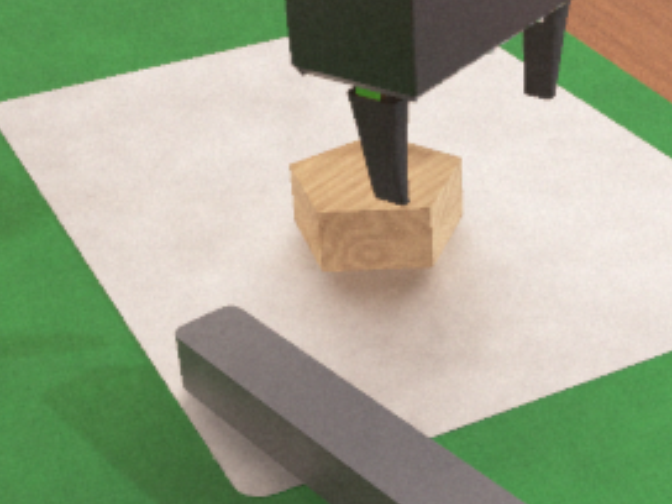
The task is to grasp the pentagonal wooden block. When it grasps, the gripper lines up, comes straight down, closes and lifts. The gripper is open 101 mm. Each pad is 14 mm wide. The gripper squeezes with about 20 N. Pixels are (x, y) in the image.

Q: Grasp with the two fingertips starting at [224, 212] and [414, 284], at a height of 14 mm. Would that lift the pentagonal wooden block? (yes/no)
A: no
